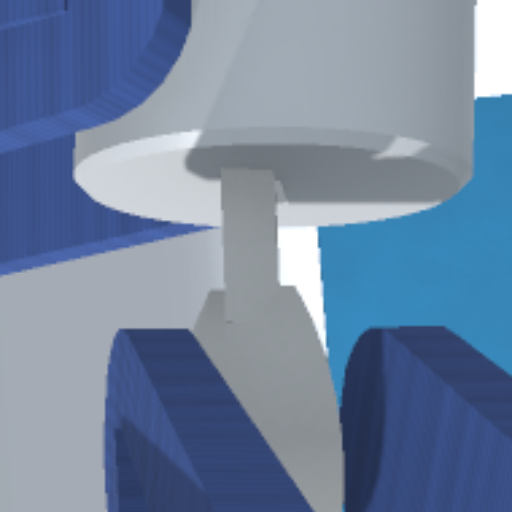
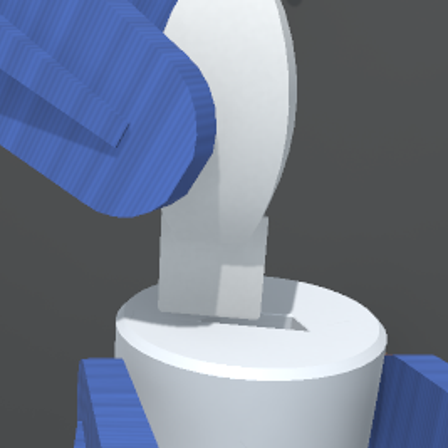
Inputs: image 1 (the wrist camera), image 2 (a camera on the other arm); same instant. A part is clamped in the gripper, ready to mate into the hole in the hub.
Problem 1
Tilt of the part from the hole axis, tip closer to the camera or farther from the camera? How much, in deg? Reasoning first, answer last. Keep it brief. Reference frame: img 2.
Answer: If it were straight, the part would be seen about 69° from end-on
It's seen about 73° from end-on
Its rear end leans 73 - 69 = 4° farther from the camera, so its tip points closer to the camera
Final answer: closer, 4 degrees

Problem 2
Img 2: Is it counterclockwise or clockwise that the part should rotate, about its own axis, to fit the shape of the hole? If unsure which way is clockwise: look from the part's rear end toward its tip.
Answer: counterclockwise

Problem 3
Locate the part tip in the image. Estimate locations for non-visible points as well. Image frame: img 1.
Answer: (249, 184)

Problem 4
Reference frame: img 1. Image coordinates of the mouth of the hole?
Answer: (256, 193)

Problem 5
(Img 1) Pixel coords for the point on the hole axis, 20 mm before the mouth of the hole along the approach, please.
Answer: (249, 426)

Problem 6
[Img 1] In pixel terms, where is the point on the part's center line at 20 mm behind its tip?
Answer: (259, 427)

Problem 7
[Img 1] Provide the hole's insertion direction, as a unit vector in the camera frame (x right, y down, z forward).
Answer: [0.05, -1.00, 0.07]

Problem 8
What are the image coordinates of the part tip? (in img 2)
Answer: (210, 311)

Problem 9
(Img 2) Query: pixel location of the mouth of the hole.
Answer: (255, 319)

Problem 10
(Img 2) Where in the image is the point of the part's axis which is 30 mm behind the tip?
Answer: (227, 50)

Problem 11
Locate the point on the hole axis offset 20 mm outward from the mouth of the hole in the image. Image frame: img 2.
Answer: (272, 153)

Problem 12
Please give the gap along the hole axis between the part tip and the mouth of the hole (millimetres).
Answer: 0.5 mm

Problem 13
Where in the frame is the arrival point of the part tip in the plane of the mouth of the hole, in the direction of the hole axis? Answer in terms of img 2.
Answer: (210, 315)

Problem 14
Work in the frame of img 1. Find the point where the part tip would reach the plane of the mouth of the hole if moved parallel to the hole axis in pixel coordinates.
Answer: (249, 178)
